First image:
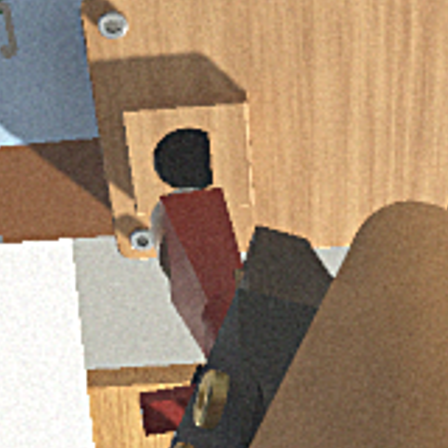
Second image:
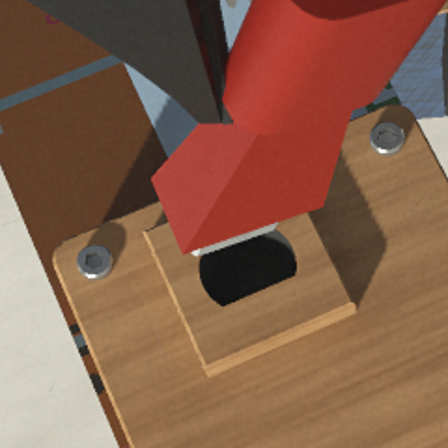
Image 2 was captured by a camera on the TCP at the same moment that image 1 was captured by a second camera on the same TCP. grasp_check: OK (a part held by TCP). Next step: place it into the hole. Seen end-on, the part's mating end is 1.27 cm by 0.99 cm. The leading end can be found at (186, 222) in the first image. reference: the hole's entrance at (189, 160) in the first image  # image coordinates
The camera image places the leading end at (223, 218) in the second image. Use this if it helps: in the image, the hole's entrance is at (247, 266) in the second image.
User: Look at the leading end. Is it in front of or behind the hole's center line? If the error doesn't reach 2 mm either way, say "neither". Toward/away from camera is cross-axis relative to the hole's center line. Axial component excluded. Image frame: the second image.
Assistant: neither
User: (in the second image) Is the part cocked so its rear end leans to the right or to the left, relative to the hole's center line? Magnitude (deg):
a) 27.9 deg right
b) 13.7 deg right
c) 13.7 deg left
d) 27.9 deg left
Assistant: b
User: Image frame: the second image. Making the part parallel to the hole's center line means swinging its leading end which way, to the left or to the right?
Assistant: Right
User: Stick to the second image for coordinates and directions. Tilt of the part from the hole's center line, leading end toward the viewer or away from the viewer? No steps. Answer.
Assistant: Away
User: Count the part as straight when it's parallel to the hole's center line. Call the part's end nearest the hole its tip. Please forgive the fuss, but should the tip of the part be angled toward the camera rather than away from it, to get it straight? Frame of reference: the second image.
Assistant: Yes
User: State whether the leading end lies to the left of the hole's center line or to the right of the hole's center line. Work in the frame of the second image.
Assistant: Left
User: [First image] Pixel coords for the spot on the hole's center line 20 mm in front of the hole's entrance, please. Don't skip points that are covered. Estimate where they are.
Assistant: (186, 221)
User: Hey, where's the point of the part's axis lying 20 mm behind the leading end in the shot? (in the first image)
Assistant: (206, 270)
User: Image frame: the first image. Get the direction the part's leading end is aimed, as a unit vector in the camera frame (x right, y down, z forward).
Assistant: [-0.18, -0.45, 0.87]
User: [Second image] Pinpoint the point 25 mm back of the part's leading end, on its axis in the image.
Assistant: (263, 149)
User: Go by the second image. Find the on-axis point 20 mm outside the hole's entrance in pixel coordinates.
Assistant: (235, 207)
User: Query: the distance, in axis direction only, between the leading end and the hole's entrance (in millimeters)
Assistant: 17.7
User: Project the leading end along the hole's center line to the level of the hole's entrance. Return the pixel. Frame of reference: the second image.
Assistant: (235, 270)
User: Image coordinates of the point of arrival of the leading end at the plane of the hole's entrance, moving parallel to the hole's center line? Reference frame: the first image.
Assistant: (188, 168)
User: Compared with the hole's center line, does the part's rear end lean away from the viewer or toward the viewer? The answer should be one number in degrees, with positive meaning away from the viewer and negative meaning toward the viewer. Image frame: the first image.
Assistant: -13.2
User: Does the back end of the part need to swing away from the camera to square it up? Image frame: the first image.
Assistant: Yes
